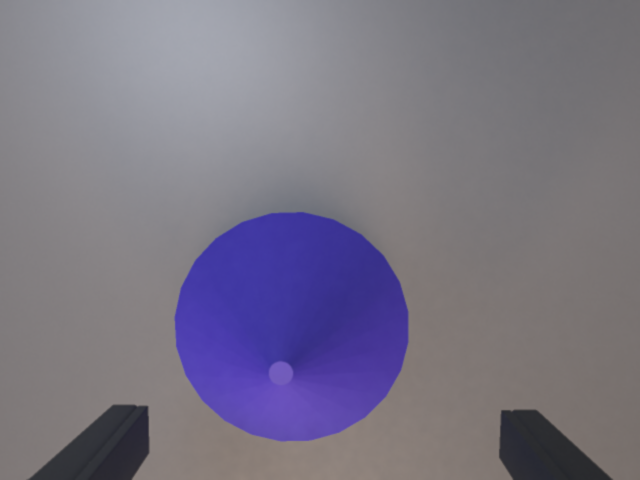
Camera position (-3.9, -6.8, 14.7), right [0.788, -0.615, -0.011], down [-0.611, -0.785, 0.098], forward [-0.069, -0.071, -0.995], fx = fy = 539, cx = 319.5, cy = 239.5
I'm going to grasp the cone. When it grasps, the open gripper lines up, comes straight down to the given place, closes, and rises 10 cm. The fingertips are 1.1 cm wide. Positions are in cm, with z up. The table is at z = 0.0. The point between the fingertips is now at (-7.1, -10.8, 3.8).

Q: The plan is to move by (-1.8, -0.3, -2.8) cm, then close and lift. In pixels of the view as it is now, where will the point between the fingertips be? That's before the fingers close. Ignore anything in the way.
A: (276, 431)

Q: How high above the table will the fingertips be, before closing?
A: 1.0 cm

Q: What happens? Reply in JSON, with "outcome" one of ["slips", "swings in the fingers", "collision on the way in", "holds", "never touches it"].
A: {"outcome": "slips"}
